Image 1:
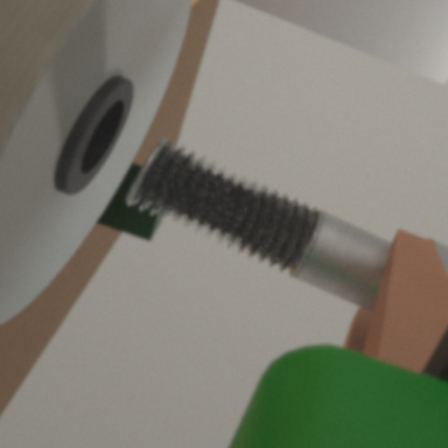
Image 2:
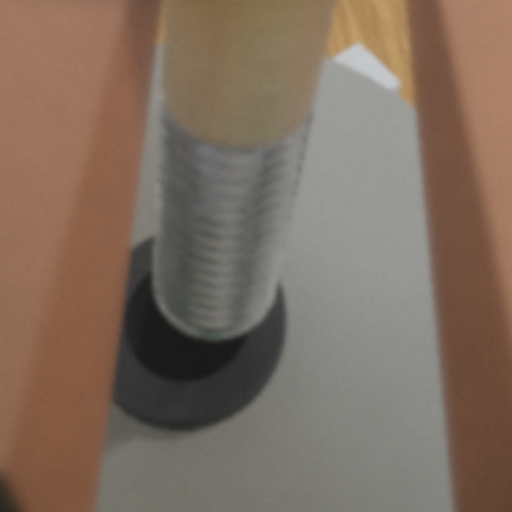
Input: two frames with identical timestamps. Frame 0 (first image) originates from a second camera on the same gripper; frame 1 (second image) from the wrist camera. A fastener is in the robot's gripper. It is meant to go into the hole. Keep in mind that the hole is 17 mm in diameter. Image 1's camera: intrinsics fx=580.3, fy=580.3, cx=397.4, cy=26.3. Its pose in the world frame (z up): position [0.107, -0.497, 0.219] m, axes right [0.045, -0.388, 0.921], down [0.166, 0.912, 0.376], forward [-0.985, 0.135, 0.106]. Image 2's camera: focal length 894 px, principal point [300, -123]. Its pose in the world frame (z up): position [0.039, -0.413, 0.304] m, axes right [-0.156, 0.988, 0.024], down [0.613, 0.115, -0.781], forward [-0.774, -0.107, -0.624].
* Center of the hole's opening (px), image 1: [103, 136]
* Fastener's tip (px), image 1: [145, 169]
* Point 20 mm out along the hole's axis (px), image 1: [192, 168]
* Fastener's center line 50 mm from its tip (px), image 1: [347, 261]
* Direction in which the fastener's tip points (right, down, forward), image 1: [-0.88, -0.46, -0.14]
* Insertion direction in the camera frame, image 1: [-0.92, -0.38, -0.11]
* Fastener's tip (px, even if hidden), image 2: [215, 278]
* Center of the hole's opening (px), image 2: [188, 315]
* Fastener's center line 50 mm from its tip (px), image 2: [249, 8]
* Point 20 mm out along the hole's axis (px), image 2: [179, 236]
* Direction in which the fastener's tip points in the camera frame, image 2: [-0.12, 0.78, 0.62]
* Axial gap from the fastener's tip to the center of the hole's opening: 11 mm
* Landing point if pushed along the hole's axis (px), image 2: [217, 318]
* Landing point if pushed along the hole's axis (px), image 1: [98, 152]
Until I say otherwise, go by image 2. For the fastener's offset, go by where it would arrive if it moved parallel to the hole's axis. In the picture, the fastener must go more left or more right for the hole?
More left
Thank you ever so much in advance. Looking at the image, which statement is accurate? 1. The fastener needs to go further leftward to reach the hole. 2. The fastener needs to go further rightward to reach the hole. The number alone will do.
1
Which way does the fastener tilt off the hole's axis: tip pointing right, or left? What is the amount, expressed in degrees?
Left, 6°
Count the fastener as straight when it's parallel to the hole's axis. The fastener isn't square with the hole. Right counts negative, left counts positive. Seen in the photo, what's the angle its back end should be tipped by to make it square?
6°
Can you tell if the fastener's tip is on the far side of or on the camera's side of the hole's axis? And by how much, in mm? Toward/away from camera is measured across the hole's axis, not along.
Camera's side, 1 mm
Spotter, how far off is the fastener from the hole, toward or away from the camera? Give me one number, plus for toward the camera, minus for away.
+1 mm
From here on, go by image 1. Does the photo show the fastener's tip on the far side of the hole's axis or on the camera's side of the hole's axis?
Far side
